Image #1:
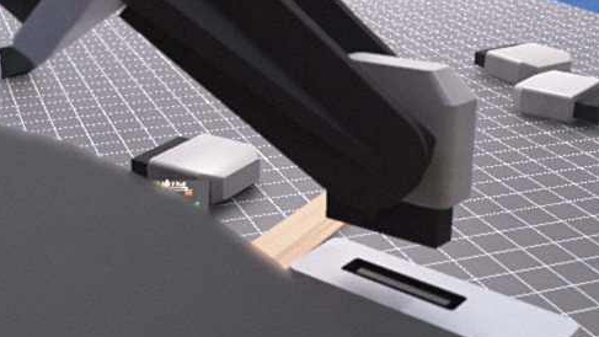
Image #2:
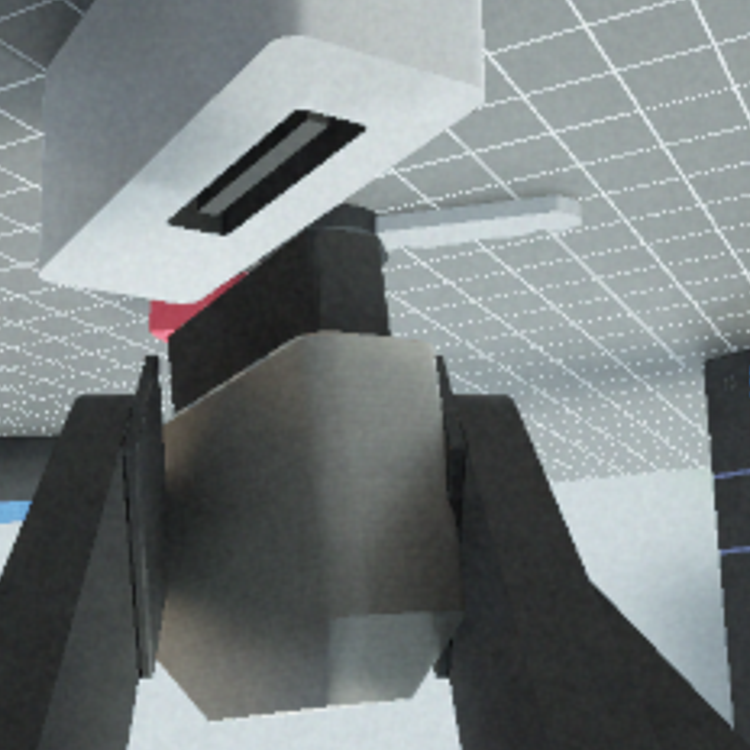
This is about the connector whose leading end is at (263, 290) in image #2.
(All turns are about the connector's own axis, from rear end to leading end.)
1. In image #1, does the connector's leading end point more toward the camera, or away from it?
away

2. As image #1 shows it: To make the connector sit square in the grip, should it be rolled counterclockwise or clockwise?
counterclockwise

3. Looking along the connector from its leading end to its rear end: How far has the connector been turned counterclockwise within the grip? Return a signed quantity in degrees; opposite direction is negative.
30
